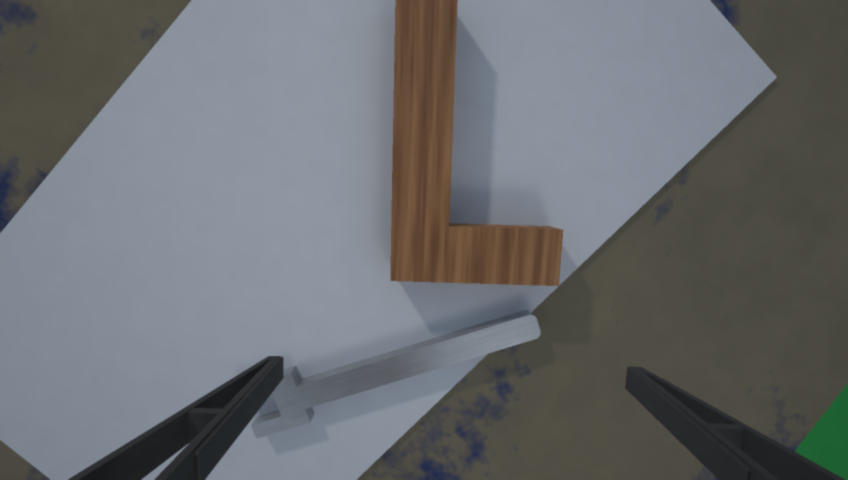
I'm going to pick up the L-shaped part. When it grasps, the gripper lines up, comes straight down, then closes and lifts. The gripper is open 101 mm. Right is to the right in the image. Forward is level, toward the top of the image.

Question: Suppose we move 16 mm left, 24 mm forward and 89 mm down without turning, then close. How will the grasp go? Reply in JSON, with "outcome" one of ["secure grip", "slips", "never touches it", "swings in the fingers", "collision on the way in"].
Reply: {"outcome": "collision on the way in"}

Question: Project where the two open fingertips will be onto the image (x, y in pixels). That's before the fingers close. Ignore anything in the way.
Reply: (316, 243) and (507, 249)

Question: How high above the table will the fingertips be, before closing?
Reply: 12 mm
